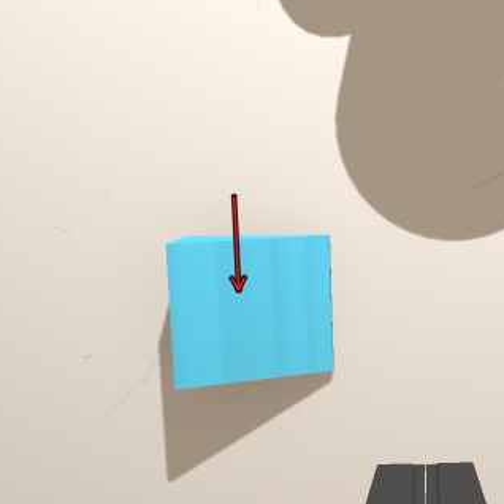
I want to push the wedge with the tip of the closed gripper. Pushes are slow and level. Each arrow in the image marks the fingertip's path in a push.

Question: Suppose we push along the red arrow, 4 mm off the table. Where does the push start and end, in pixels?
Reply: From [234, 195] to [238, 290]

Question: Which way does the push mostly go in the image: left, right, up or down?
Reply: down

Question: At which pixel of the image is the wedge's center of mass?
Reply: [237, 308]

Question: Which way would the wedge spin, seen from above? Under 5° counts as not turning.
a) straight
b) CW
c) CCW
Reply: a
